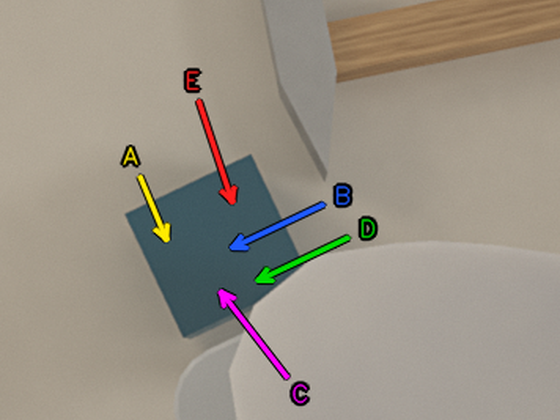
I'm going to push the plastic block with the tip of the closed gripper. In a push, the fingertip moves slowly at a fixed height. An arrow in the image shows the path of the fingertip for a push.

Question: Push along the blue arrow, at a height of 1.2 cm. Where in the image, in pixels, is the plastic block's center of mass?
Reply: [219, 250]

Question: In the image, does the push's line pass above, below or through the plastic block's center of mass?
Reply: Through it

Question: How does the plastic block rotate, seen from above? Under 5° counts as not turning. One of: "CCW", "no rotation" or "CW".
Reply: no rotation
